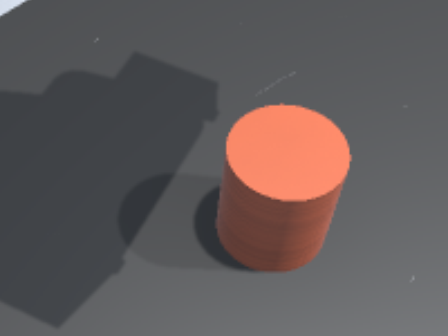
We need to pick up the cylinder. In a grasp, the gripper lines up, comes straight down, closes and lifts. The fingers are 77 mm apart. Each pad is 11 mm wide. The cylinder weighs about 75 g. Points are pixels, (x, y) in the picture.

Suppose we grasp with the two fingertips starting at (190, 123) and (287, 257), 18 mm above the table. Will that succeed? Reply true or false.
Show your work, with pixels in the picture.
Way in: clear.
The fingers overlap it by 32 mm from their tips.
Width at the pads: 43 mm
Once gripped, the pads press on it about 15° from head-on.
Weight: about 75 g
Center of mass: (278, 190), 11 mm horizontally from the middle of where it's gripped
The pads can hold that.
Answer: true
